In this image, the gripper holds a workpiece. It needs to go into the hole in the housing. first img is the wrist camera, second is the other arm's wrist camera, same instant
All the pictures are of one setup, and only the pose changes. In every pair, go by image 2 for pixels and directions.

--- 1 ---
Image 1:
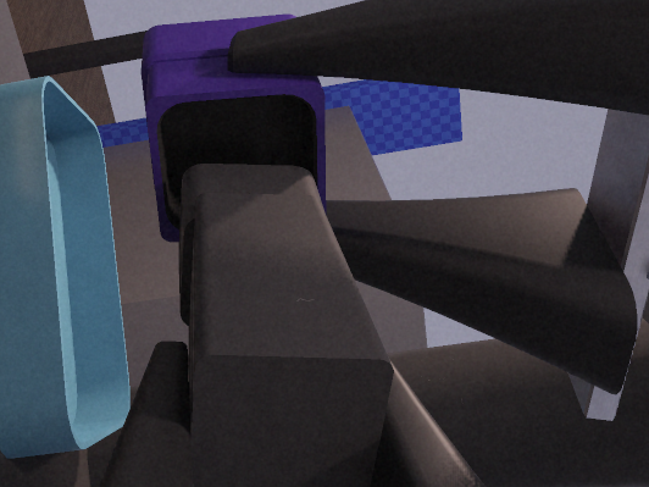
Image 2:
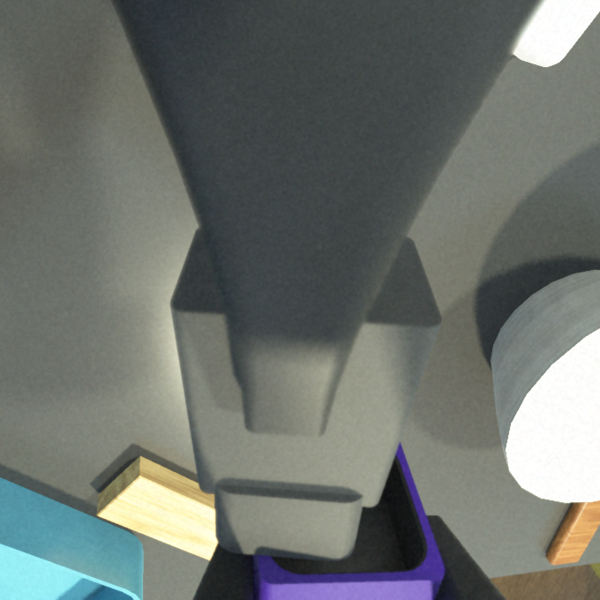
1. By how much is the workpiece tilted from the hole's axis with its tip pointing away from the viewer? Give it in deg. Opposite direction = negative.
1
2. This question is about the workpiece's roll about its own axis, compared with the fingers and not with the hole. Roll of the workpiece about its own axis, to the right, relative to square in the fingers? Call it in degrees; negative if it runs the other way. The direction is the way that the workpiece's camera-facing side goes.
0
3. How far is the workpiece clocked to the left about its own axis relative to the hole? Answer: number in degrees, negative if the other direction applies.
7
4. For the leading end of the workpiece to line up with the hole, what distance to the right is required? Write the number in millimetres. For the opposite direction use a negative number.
11
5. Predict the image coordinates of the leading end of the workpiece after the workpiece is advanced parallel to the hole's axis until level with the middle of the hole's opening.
[284, 502]
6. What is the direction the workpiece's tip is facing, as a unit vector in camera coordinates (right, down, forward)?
[-0.02, 0.84, 0.54]

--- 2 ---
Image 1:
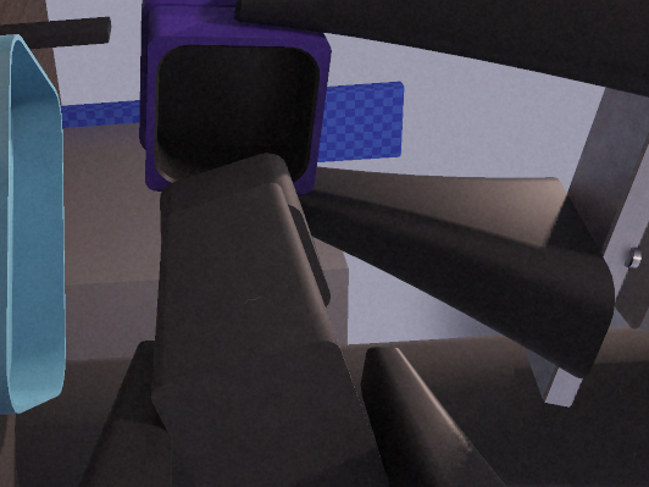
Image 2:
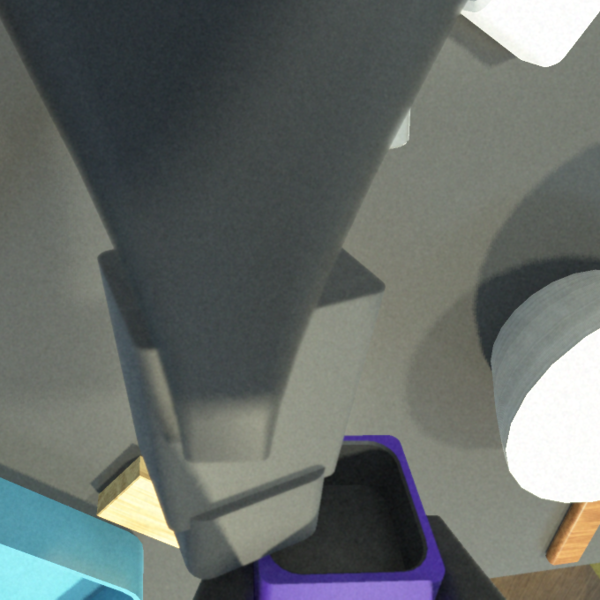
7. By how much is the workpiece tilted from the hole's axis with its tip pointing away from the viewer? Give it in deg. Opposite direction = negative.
1
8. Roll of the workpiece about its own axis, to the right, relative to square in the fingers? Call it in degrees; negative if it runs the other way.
22
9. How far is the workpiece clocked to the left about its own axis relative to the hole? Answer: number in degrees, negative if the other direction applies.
-22
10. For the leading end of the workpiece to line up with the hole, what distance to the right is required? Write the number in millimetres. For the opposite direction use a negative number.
21
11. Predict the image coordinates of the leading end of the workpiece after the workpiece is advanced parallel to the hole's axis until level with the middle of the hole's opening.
[233, 508]
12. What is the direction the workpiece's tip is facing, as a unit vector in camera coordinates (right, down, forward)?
[-0.03, 0.84, 0.54]

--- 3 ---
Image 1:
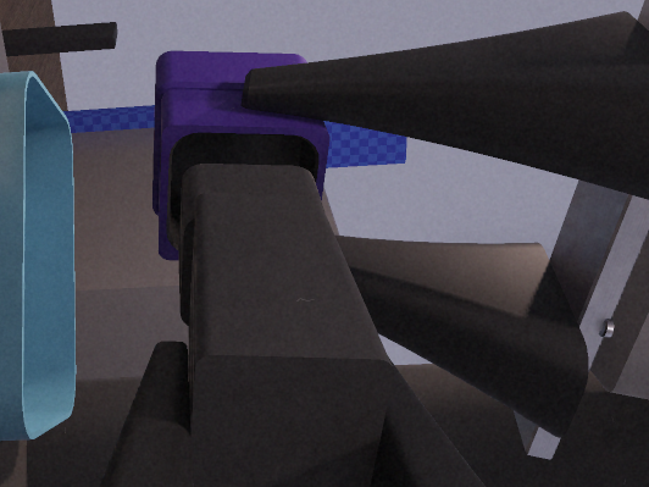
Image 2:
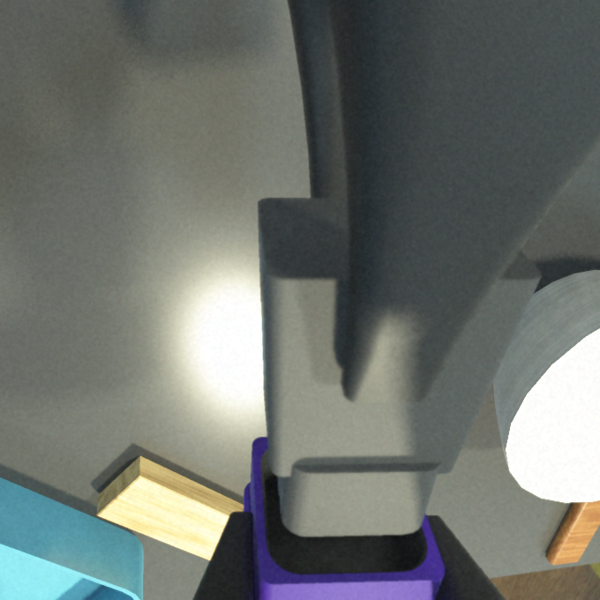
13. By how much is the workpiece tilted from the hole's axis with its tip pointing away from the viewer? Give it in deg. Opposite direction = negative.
0
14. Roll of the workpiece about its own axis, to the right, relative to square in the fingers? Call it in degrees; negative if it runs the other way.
0
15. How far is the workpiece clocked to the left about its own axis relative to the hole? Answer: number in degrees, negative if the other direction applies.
0
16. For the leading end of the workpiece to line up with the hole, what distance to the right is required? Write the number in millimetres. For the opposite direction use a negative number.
0
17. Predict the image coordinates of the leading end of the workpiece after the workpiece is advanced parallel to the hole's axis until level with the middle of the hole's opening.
[338, 499]
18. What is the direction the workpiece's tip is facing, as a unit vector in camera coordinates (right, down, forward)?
[-0.03, 0.85, 0.53]

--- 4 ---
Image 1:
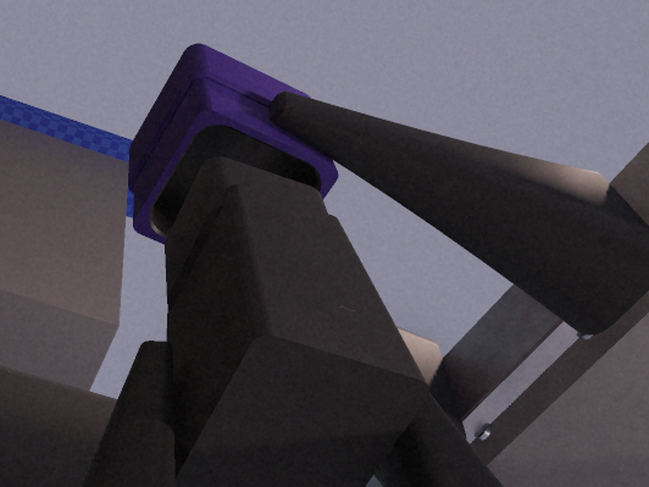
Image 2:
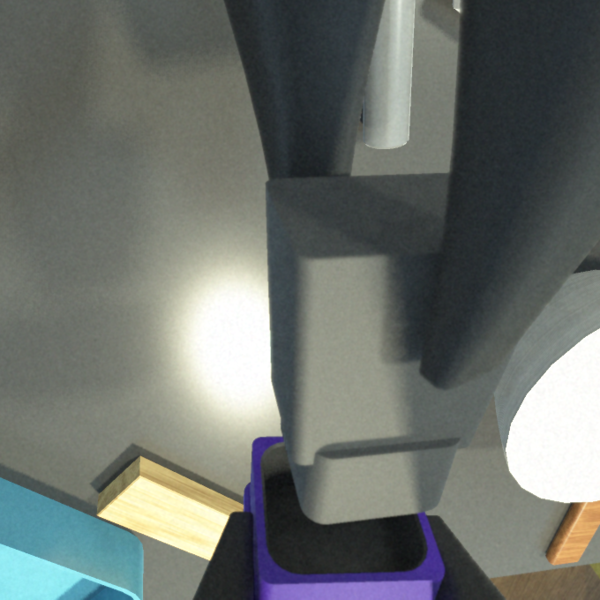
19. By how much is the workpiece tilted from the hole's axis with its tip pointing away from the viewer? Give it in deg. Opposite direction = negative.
1
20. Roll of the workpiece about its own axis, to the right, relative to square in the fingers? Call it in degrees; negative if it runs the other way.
-20
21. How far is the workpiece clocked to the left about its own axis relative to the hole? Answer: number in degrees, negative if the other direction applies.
-6
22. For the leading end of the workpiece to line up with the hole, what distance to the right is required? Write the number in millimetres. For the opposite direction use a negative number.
-2
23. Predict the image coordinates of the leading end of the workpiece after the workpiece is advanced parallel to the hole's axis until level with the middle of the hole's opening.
[347, 496]
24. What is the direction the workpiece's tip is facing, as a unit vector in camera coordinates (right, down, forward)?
[-0.02, 0.84, 0.54]
